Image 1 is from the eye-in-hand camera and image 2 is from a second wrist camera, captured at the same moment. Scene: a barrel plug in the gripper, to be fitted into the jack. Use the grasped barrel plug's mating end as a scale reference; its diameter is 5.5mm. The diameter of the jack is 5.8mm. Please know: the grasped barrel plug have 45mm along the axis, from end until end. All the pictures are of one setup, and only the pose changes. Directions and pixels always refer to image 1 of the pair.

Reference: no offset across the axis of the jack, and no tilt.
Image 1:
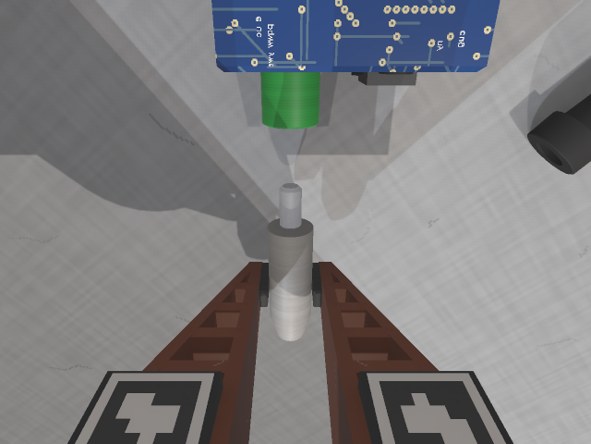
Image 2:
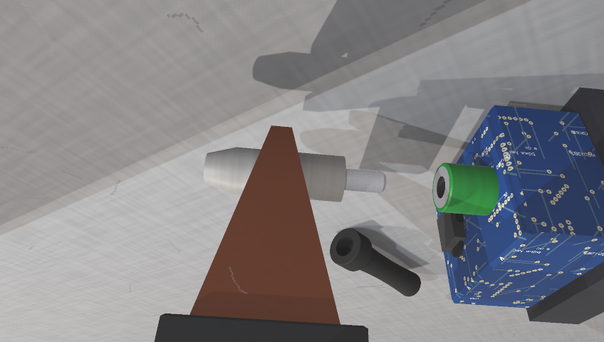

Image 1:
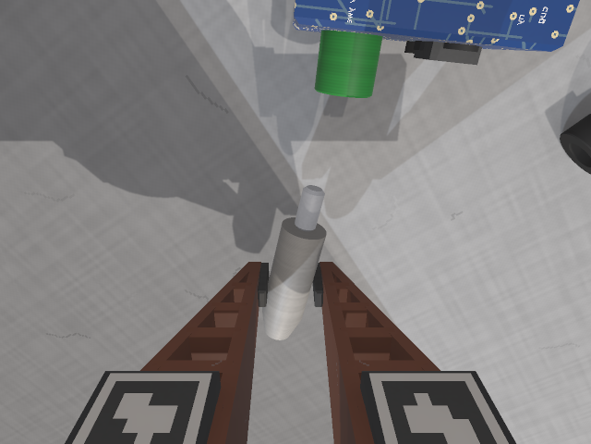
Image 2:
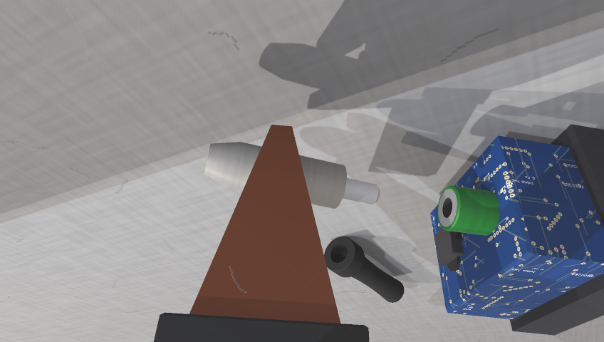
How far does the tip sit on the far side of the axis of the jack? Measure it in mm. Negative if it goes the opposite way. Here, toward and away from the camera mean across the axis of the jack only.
-1.8

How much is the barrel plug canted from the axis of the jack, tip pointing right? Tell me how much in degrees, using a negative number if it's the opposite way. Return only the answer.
6.8

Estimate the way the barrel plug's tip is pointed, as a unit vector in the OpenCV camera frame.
[0.21, -0.88, -0.42]

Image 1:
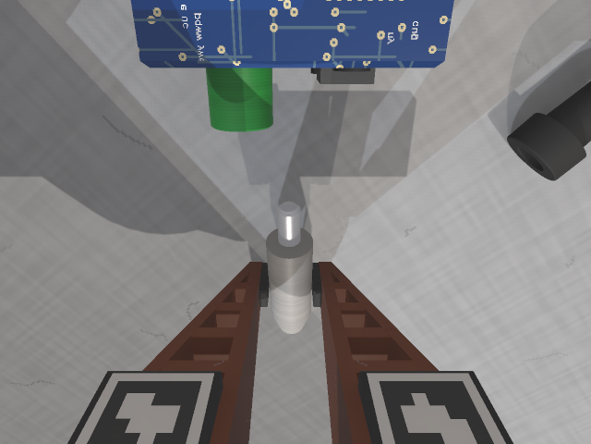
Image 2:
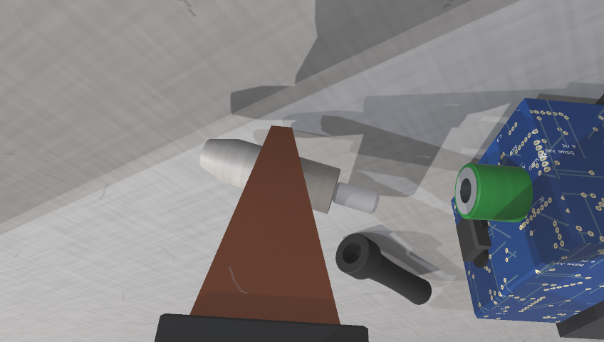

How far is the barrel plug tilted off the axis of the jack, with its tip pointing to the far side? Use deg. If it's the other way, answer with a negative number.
-15.6

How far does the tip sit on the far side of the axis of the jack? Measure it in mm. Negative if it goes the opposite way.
0.0

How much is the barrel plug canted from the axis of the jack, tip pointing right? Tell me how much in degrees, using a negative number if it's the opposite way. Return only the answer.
-1.9

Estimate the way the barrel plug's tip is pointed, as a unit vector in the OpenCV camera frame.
[-0.02, -0.76, -0.65]
